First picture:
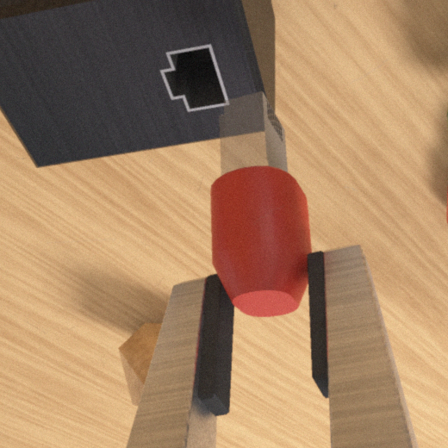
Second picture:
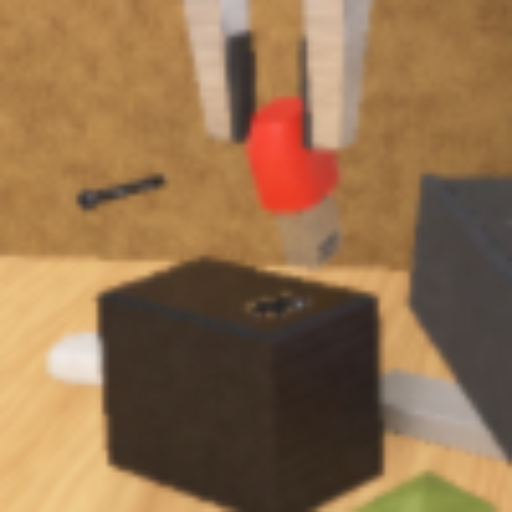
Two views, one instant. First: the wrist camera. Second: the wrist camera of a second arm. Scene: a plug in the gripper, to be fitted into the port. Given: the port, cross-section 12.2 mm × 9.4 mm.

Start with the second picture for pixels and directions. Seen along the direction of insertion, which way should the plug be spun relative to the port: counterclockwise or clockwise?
It should be spun clockwise.
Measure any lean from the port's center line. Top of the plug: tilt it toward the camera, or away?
Away
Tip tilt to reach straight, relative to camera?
13° toward the camera.
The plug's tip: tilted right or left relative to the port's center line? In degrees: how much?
Right, 11°
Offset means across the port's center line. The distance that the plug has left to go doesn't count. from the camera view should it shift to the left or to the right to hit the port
to the left
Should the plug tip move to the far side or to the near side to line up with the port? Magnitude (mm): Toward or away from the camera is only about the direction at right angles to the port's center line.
Far side, 6.9 mm
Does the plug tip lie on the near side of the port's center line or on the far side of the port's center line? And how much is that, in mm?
Near side, 6.9 mm
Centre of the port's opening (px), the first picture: (198, 79)
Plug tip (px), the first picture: (255, 114)
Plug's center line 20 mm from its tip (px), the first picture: (261, 221)
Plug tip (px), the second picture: (317, 255)
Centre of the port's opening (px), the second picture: (278, 306)
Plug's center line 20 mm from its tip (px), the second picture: (295, 170)
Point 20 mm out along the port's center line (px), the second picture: (274, 215)
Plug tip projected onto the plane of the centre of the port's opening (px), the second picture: (319, 315)
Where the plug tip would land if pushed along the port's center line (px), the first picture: (256, 69)
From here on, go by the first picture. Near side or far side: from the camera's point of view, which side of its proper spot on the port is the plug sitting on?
Near side
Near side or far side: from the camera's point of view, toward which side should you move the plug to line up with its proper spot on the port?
Far side
